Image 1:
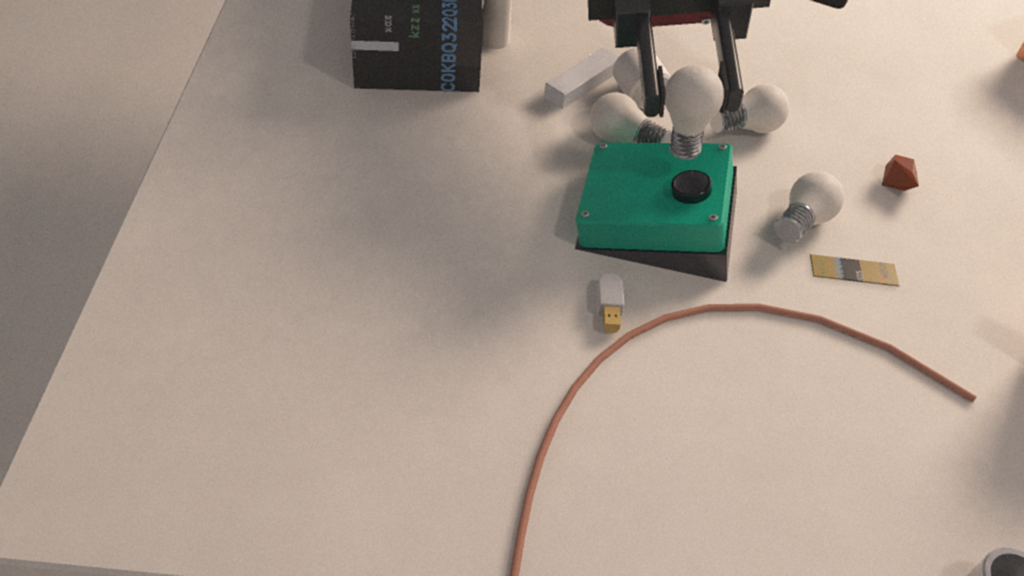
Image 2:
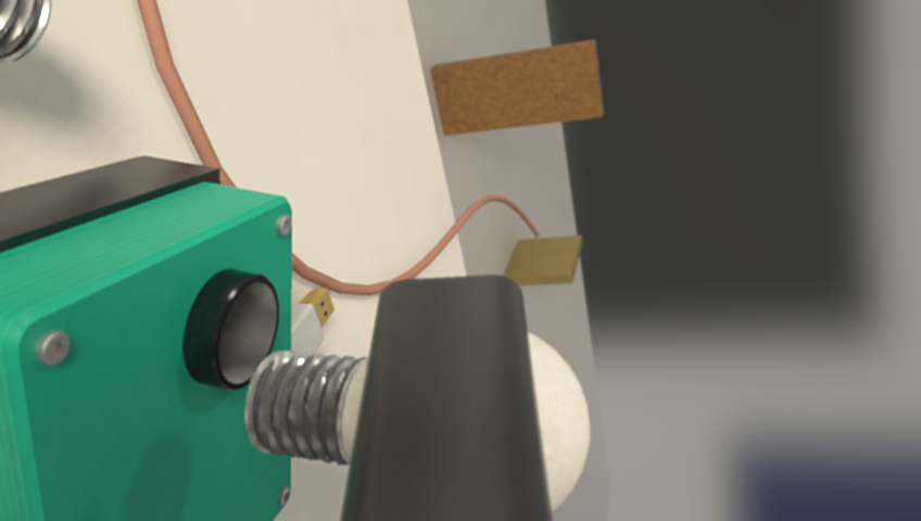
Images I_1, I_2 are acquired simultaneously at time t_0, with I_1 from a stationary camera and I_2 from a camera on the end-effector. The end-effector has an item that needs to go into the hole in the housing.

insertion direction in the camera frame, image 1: [0.17, 0.68, 0.71]
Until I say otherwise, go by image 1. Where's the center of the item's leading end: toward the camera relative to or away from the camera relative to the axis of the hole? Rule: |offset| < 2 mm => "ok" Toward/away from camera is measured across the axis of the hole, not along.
away
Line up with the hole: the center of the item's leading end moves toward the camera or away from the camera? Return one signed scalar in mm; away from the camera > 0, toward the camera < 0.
-13
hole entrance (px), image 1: [691, 182]
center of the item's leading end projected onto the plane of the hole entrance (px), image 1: [685, 167]
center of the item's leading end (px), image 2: [273, 401]
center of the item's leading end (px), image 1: [684, 150]
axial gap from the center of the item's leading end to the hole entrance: 12 mm
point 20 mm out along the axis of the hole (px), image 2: [351, 356]
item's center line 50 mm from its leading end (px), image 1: [697, 71]
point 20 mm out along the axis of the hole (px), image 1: [689, 153]
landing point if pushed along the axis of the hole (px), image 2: [209, 384]
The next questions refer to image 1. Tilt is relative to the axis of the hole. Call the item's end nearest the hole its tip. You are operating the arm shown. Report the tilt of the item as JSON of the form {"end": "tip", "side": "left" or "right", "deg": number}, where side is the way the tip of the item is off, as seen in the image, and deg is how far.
{"end": "tip", "side": "left", "deg": 9}
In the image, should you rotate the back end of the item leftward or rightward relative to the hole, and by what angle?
Leftward, 9°
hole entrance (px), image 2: [249, 332]
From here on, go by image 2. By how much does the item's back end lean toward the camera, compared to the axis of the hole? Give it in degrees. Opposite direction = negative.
+7
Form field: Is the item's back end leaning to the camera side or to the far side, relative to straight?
The back end leans 7° to the camera side.
